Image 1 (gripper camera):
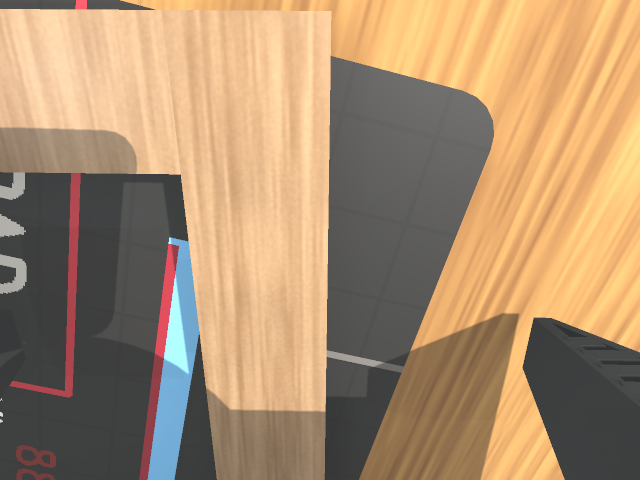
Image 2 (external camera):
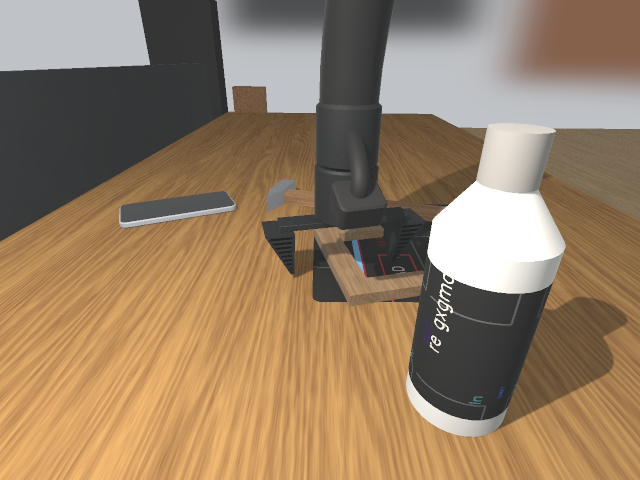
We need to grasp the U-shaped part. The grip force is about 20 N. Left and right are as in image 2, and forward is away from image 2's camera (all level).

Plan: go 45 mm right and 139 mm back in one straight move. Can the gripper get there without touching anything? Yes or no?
No
